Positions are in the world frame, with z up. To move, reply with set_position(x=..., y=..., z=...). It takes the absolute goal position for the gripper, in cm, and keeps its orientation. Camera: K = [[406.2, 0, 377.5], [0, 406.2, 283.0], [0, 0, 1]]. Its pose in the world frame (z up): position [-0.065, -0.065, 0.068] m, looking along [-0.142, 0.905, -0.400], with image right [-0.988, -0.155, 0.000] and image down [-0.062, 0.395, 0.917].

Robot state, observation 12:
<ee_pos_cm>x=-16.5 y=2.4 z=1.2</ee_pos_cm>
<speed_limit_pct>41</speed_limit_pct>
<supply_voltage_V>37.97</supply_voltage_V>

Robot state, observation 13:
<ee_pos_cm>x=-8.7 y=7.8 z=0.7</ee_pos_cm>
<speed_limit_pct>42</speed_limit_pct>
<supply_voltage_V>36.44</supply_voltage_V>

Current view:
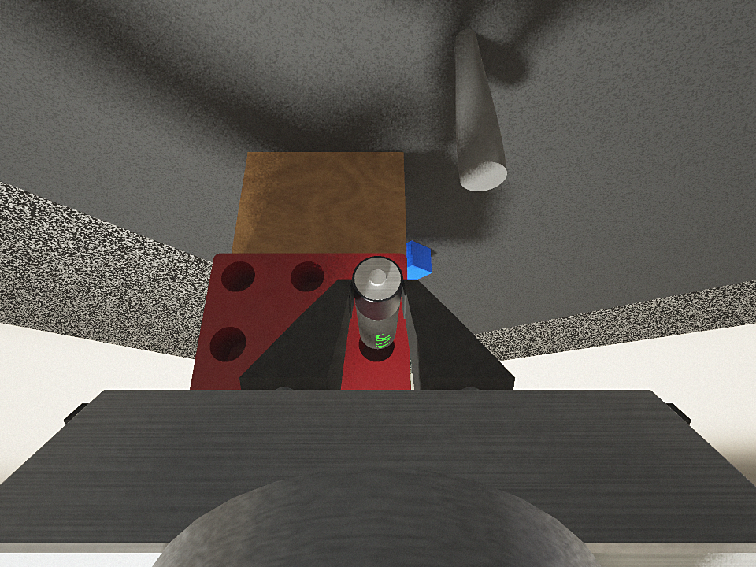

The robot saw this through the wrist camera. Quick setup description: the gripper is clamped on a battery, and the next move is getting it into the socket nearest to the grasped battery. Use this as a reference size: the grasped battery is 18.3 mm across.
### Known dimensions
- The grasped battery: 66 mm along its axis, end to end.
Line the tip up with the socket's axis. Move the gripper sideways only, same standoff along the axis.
set_position(x=-8.6, y=7.8, z=0.9)
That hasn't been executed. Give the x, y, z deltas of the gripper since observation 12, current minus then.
x=7.8 y=5.4 z=-0.5
